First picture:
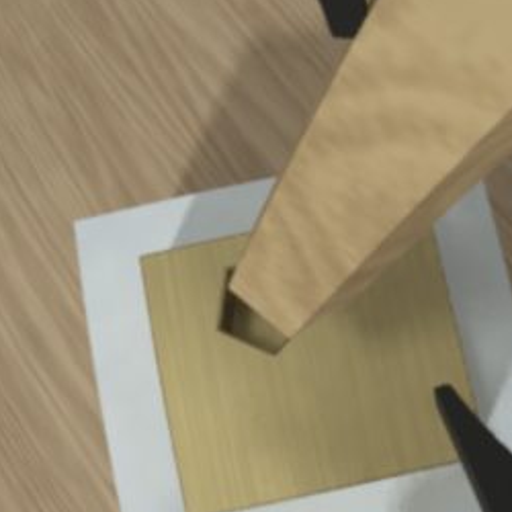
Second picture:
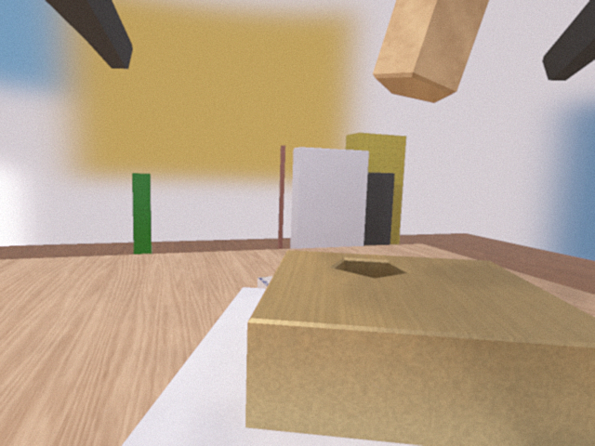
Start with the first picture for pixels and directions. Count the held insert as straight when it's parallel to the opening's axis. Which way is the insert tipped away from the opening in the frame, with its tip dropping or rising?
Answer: dropping
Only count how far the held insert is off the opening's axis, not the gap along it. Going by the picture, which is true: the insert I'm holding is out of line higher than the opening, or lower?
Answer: lower
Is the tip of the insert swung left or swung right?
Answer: It's swung left.
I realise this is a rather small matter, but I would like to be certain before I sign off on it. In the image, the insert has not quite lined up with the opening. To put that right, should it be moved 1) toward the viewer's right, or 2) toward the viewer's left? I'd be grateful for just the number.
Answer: 2
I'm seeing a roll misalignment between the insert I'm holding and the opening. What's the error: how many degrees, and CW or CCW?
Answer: 14° CW
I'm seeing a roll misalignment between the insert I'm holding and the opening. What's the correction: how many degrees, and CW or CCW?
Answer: 14° CCW
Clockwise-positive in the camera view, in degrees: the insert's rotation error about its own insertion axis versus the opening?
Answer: 14°
